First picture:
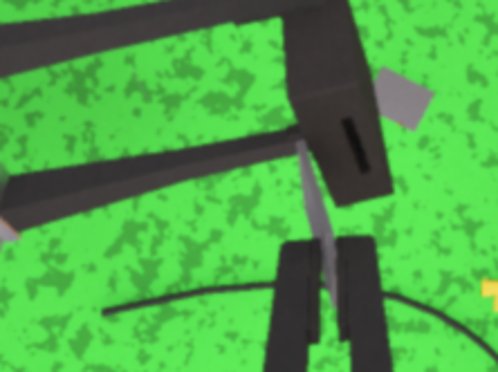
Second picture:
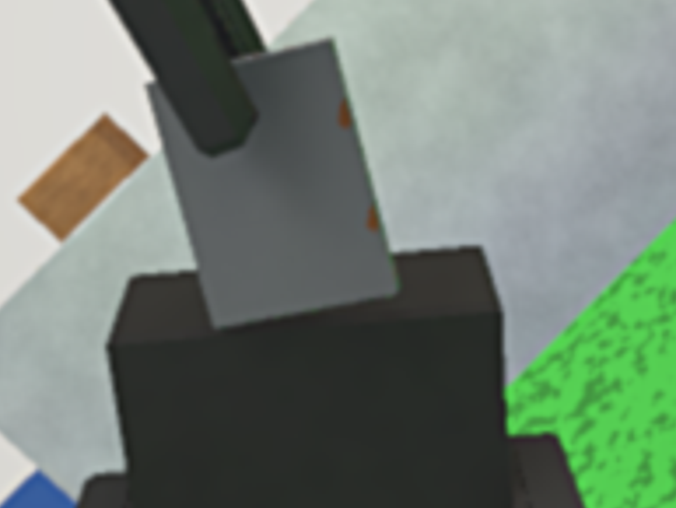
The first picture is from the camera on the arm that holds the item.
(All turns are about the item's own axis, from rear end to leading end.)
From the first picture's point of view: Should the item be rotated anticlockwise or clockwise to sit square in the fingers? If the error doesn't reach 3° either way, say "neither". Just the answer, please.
neither
